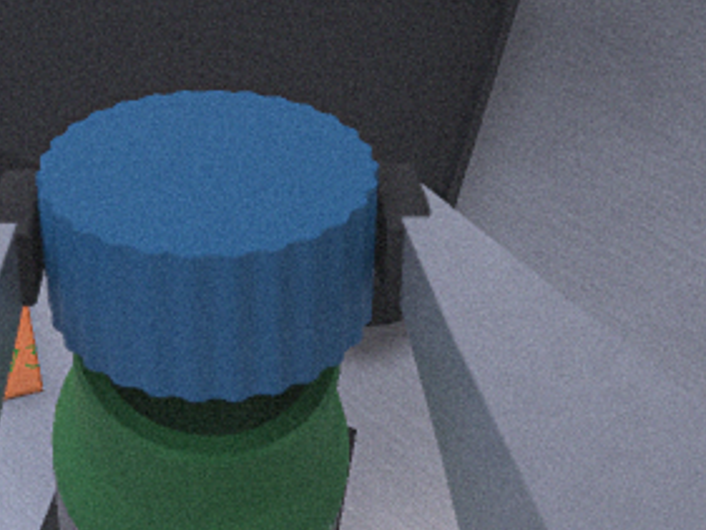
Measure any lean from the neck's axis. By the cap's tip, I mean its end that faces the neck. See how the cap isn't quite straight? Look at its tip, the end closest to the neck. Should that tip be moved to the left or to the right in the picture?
Left
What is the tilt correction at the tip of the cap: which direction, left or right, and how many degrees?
Left, 4°
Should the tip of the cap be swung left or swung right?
It should be swung left.
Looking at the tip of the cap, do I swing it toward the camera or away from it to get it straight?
Away
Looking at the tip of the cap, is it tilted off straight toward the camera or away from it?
Toward
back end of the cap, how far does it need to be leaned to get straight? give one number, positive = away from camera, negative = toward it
-17°
